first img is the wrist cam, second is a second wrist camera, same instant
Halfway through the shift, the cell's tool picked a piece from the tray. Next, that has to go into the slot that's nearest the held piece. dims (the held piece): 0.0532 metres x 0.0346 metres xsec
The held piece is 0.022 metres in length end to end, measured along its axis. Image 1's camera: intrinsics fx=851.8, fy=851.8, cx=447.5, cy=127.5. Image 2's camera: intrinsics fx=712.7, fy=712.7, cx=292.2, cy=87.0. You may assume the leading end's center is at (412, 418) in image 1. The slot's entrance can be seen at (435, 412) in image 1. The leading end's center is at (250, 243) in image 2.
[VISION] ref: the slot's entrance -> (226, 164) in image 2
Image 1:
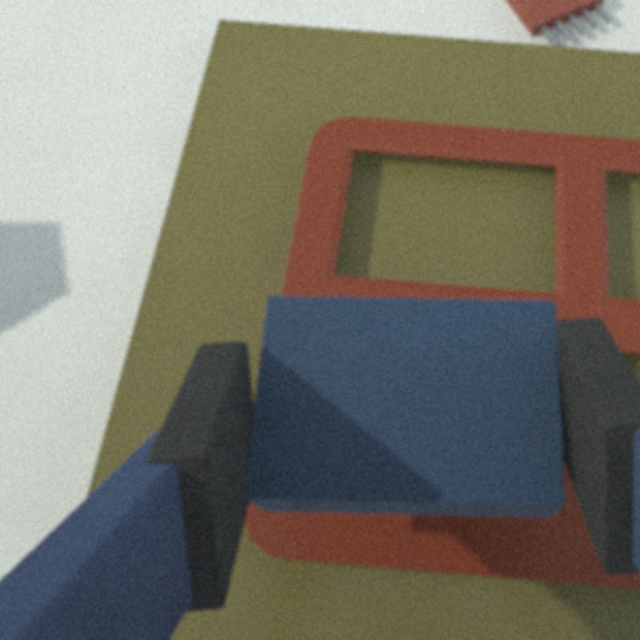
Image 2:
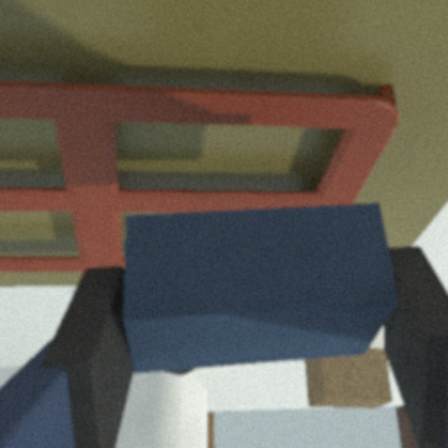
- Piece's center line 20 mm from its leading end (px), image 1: (408, 396)
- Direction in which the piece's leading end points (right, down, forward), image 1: [0.00, 0.49, 0.87]
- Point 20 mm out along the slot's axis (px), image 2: (227, 239)
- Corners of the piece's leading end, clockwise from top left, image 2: (126, 214), (379, 202), (350, 266), (136, 280)
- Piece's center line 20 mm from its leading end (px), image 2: (258, 331)
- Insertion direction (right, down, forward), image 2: [-0.07, -0.83, 0.56]
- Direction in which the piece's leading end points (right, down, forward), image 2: [-0.11, -0.80, 0.59]
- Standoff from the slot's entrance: 24 mm
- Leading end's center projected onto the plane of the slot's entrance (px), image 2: (247, 151)
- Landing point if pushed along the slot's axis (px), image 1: (412, 445)

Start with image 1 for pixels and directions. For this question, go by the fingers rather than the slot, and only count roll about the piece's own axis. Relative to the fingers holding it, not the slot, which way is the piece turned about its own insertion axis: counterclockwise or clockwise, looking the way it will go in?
Clockwise

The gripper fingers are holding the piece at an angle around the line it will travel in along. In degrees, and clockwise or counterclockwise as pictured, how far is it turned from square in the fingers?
5 degrees, clockwise

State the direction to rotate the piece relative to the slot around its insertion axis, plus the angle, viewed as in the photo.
clockwise, 3°

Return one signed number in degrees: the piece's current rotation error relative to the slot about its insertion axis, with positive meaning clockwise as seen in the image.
-3

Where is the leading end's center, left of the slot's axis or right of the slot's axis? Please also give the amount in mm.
Left, 5 mm

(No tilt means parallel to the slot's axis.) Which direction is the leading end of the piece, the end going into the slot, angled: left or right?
right

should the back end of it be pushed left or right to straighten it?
right

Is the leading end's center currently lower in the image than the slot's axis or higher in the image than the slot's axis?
Lower

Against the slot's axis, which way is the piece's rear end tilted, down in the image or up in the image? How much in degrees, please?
Down, 3°

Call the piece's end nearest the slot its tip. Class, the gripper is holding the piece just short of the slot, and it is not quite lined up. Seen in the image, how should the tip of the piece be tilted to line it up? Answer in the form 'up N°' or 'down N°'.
down 3°
